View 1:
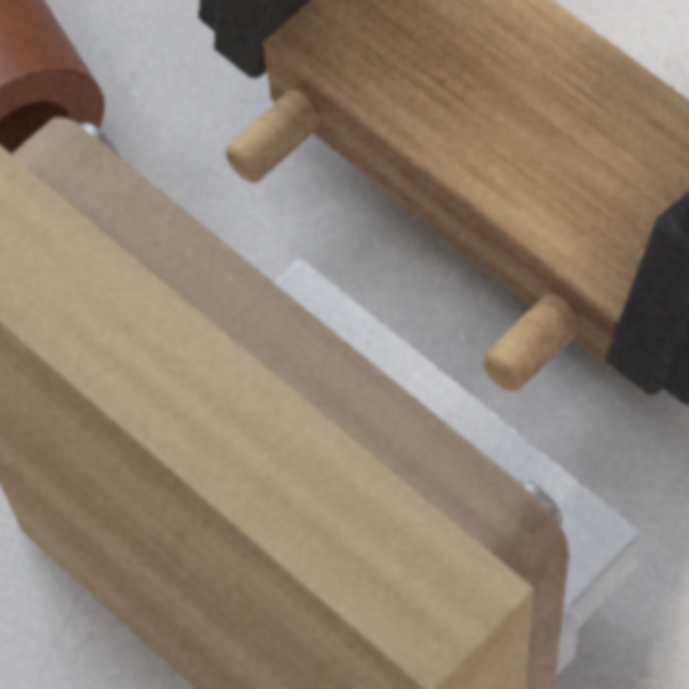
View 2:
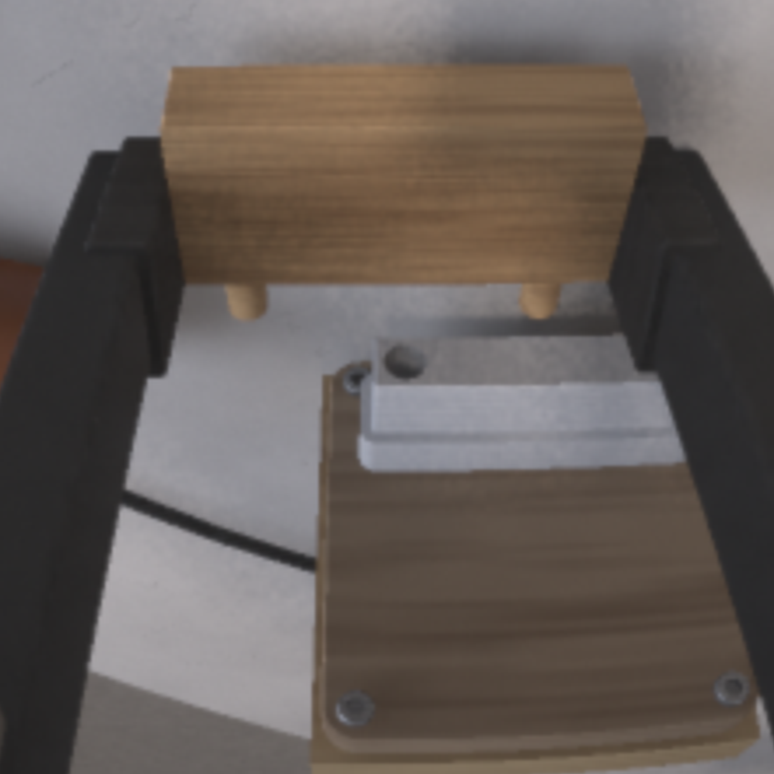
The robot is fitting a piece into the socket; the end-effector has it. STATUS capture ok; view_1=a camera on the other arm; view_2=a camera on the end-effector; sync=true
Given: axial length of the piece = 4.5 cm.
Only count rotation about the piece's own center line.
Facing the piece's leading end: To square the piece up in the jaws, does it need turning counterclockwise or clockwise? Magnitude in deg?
0.0°
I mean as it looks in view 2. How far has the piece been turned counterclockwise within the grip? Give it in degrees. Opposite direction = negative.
0.0
